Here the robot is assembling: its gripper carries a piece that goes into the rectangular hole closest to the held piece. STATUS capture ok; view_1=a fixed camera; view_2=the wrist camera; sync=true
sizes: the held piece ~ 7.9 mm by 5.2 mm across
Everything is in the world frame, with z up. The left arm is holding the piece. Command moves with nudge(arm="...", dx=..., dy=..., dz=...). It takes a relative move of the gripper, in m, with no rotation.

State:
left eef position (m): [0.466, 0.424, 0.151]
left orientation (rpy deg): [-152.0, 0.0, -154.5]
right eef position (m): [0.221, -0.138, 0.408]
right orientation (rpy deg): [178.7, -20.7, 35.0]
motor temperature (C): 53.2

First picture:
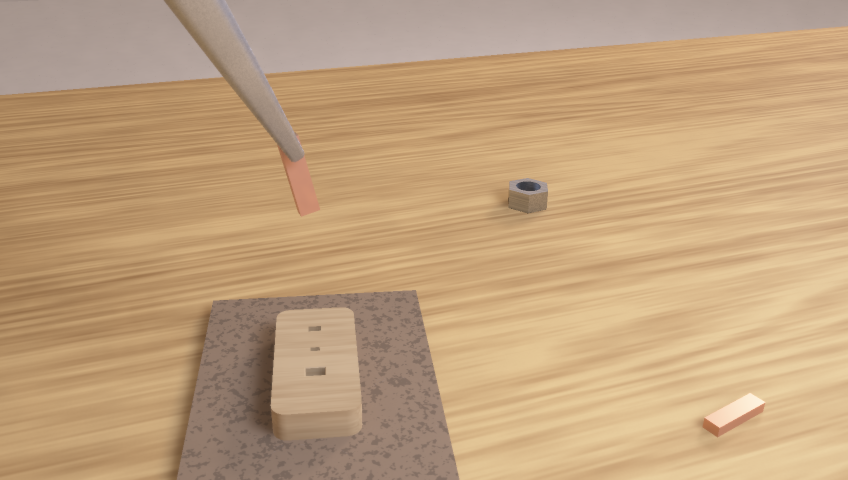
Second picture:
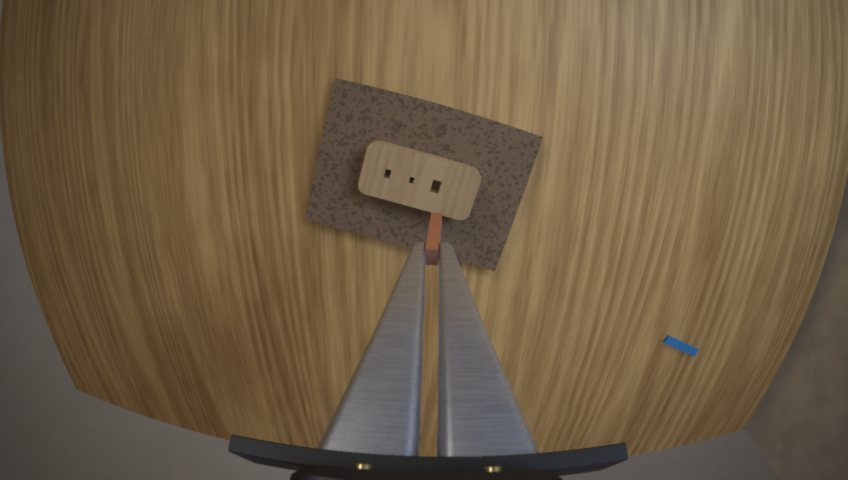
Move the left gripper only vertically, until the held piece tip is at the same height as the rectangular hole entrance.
nudge(arm="left", dx=0.000, dy=0.000, dz=-0.076)

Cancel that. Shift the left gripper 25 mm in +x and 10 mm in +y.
nudge(arm="left", dx=0.025, dy=0.010, dz=0.000)

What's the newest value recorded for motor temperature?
53.2 C
